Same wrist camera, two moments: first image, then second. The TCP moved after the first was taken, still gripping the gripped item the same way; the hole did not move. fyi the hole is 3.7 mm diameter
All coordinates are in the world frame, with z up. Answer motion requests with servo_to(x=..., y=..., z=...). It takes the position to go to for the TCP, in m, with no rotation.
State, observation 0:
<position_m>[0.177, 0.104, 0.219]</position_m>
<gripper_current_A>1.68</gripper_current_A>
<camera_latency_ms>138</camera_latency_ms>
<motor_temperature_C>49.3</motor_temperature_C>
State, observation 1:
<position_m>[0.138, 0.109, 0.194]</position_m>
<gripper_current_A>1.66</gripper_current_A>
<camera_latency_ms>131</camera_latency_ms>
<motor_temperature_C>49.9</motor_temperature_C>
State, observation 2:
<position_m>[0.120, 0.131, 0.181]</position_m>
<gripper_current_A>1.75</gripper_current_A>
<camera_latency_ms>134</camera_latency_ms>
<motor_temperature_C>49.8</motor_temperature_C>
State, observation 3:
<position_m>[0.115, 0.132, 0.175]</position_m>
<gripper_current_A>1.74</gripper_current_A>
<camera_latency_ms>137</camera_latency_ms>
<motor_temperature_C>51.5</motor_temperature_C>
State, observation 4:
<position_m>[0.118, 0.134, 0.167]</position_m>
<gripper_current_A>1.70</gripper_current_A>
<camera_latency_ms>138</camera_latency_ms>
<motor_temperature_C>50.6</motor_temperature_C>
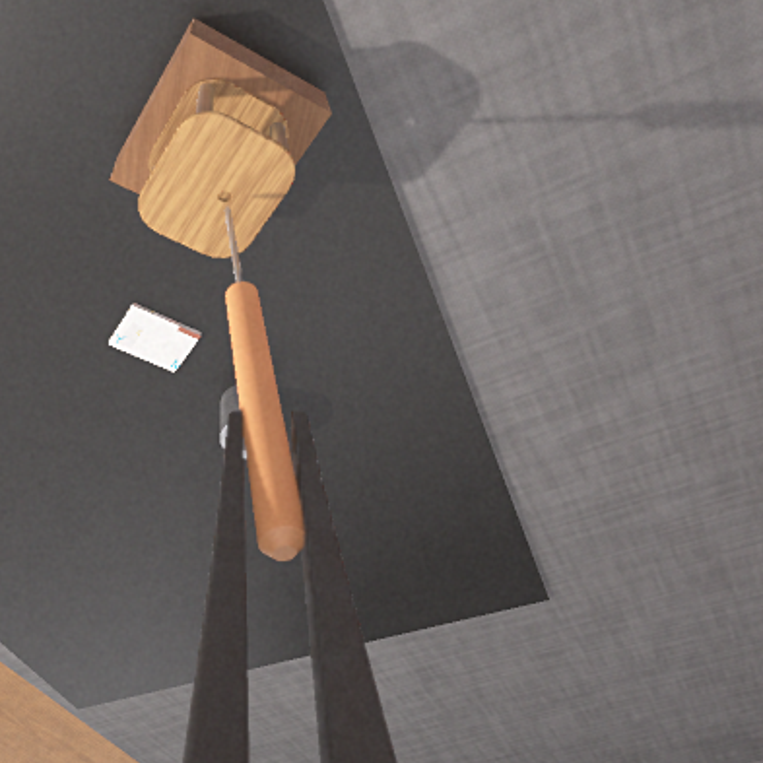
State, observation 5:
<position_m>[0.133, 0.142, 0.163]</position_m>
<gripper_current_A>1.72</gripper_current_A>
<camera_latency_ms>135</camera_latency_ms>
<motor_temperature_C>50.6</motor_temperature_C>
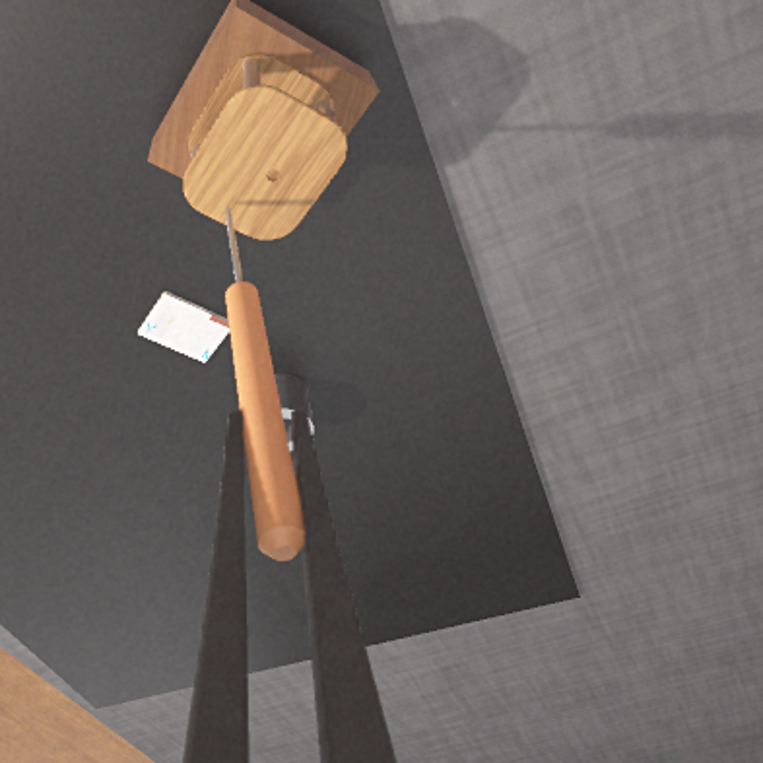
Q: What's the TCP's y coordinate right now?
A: 0.142
